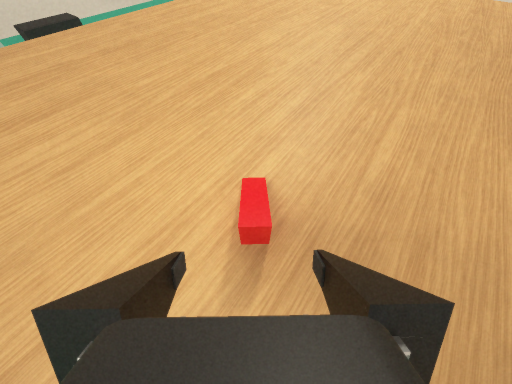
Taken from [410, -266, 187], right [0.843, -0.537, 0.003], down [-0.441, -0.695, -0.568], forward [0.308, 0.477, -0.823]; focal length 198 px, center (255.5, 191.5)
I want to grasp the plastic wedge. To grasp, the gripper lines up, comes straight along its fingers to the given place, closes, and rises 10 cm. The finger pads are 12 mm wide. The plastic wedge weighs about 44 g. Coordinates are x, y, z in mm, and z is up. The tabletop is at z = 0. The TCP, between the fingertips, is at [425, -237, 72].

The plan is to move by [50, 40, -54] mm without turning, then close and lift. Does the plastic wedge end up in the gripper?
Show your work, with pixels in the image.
Open fingertips: [235, 212] and [310, 212]
Their height above the table: 18 mm
Way in: clear.
The fingers overlap it by 34 mm from their tips.
Width at the pads: 27 mm
Once gripped, the pads press on it head-on.
Weight: about 44 g
Center of mass: [254, 211]
The pads can hold that.
Answer: Yes

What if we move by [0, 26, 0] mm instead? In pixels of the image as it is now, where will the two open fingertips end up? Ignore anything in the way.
[170, 225] and [285, 223]

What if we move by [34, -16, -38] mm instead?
[252, 267] and [349, 266]

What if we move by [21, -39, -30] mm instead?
[253, 309] and [367, 307]

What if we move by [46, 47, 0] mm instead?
[220, 174] and [316, 173]
